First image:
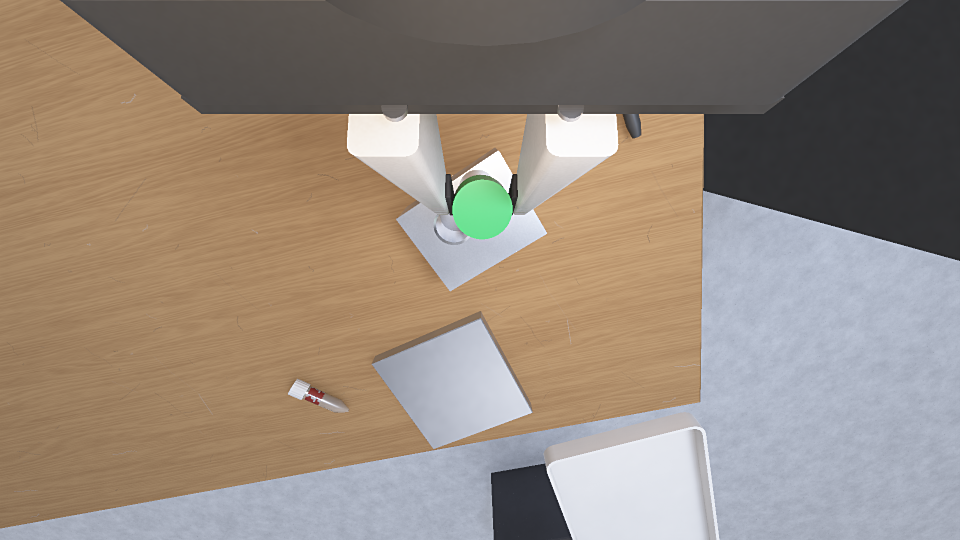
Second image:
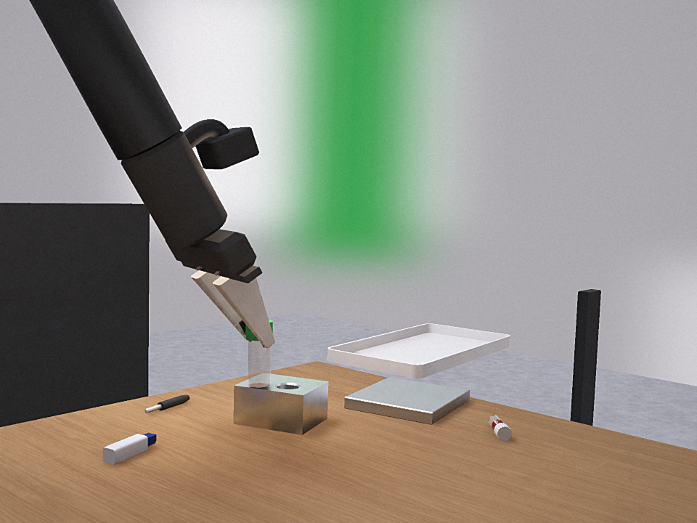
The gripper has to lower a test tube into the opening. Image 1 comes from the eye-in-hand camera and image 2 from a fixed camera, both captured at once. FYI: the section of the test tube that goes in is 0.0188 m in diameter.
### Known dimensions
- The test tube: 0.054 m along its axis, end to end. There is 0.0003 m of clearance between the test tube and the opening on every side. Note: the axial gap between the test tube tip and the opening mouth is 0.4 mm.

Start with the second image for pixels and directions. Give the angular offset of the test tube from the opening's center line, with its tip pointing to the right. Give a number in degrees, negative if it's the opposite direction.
1
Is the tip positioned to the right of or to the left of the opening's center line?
Left
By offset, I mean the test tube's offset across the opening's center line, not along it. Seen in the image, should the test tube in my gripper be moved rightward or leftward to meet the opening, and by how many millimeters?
Rightward, 24.0 mm
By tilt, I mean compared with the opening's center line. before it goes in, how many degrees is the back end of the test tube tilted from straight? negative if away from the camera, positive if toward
-2°
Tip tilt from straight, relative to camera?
2° toward the camera.
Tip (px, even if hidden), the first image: [477, 187]
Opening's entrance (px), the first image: [453, 226]
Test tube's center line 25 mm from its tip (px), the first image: [479, 196]
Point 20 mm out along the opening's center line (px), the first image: [451, 236]
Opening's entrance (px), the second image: [287, 386]
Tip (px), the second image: [259, 385]
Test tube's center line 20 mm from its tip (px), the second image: [259, 361]
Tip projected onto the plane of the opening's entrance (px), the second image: [259, 385]
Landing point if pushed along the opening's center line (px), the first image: [477, 187]
